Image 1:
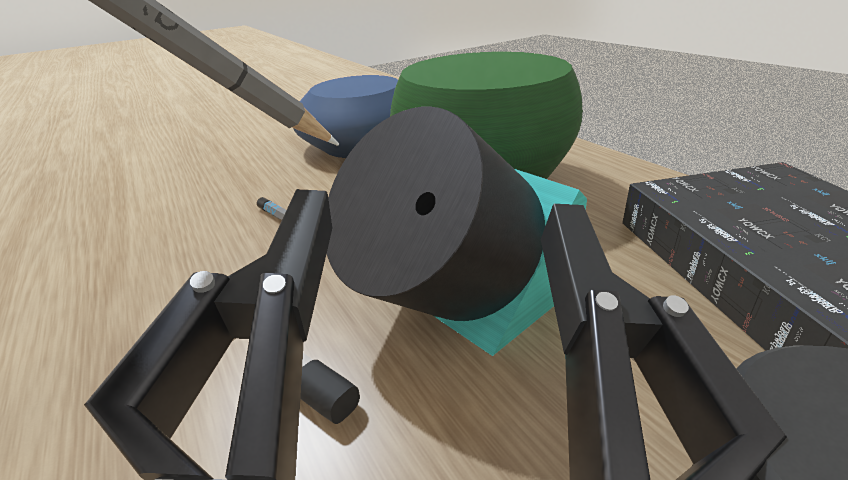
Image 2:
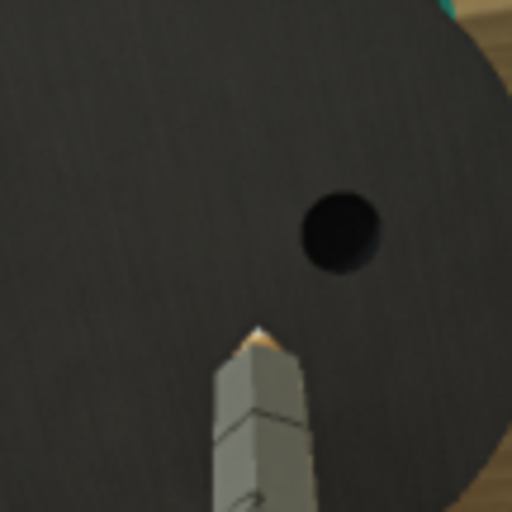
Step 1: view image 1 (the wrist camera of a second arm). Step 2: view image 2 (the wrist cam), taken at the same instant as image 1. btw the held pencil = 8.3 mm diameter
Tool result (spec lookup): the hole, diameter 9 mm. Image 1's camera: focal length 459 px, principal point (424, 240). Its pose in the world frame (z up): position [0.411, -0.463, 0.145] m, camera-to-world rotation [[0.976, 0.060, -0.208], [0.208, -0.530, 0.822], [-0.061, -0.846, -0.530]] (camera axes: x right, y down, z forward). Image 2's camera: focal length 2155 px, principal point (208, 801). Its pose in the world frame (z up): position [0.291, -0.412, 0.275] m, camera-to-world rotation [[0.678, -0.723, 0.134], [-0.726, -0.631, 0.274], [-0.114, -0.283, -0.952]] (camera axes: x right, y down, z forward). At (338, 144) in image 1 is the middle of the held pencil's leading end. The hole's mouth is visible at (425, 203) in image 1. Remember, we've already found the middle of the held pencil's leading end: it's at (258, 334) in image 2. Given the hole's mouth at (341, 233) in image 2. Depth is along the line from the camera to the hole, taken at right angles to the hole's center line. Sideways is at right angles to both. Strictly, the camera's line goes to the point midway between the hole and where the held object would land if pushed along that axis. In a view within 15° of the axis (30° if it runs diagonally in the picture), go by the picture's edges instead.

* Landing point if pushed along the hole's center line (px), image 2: (230, 233)
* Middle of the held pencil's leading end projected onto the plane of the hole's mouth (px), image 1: (407, 187)
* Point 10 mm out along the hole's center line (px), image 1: (408, 193)
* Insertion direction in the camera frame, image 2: [-0.06, -0.49, 0.87]
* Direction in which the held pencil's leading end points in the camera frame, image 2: [0.01, -0.47, 0.88]
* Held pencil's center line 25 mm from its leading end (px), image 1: (271, 99)
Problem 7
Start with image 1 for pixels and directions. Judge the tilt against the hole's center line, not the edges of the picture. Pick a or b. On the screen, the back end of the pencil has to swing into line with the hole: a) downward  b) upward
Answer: a
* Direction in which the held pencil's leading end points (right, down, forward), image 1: [0.61, 0.35, 0.72]
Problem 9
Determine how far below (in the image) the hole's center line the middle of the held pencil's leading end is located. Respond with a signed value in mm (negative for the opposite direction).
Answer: -2
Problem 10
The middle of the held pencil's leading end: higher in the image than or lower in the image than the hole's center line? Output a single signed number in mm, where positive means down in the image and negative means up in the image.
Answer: -2
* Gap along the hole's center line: 36 mm
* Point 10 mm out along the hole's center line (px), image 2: (352, 257)
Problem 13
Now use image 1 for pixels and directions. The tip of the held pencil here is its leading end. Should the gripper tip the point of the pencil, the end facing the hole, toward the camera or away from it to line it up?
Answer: Away from it
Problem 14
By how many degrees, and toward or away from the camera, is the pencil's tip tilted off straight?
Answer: 4 degrees, toward the camera.
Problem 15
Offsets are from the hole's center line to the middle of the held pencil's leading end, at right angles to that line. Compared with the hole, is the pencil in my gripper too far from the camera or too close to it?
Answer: It's too far from the camera.
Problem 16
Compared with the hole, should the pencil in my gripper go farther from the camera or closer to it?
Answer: It should go closer to the camera.
